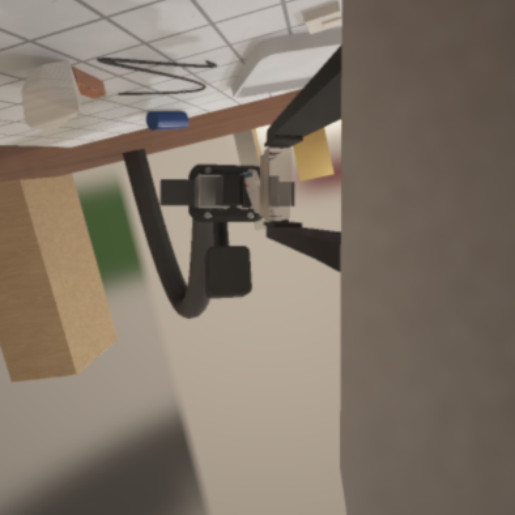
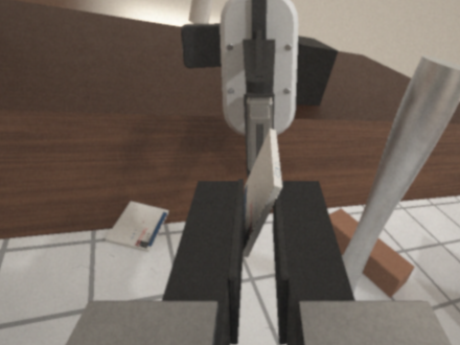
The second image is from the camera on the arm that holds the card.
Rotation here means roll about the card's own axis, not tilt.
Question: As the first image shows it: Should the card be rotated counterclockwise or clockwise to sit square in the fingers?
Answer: clockwise
